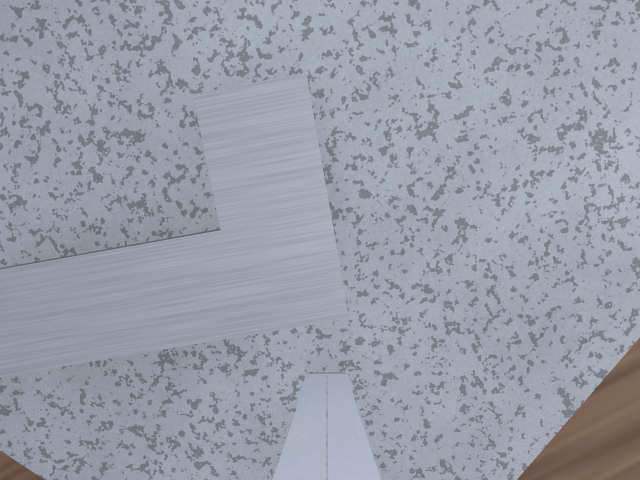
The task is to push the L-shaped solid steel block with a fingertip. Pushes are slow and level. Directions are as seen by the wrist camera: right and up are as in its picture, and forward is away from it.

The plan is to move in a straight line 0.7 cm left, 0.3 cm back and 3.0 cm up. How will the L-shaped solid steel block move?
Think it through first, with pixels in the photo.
The push goes from (326, 381) to (298, 261).
In the photo, it goes mostly up.
The center of mass is at (192, 257).
The push's line passes right of the center of mass.
Pushing up, right of the center of mass, turns it counterclockwise.
Answer: It slides, and turns counterclockwise by about 15° (seen from above).

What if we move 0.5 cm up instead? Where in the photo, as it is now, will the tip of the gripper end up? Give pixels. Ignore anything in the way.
(324, 361)
